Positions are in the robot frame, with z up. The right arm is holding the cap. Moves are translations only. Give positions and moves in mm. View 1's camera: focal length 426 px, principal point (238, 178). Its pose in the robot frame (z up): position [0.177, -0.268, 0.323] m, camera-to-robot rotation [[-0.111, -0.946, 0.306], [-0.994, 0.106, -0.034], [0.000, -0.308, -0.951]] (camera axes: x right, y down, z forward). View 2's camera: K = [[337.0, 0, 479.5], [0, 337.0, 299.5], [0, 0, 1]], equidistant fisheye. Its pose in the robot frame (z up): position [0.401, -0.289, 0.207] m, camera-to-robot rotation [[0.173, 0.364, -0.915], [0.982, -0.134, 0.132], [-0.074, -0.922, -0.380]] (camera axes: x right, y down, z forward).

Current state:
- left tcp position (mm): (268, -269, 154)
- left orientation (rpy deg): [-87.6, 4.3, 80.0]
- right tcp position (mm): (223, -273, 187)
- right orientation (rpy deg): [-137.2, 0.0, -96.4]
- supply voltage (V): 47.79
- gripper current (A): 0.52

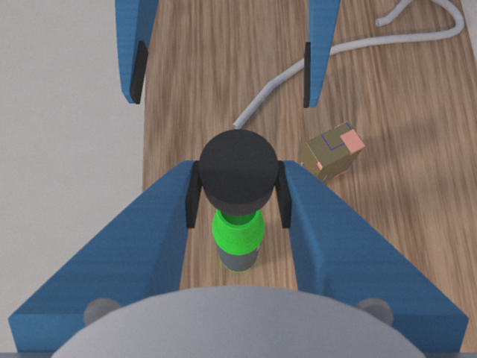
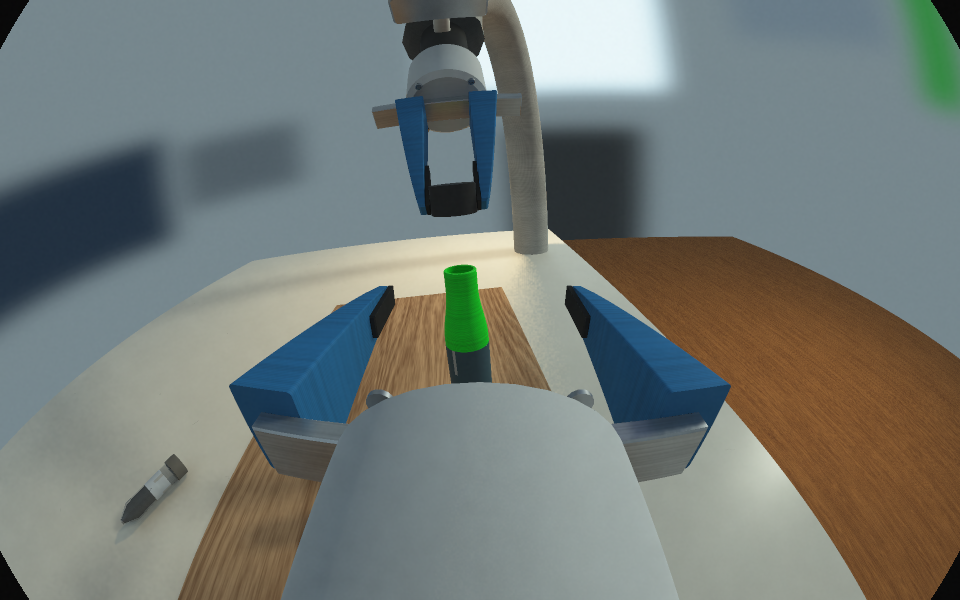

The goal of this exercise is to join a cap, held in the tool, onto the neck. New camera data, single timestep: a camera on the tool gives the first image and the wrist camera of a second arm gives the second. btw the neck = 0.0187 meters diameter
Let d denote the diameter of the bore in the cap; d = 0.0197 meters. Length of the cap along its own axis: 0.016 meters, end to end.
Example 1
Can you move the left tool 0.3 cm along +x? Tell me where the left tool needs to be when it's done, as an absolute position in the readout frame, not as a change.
(271, -269, 154)
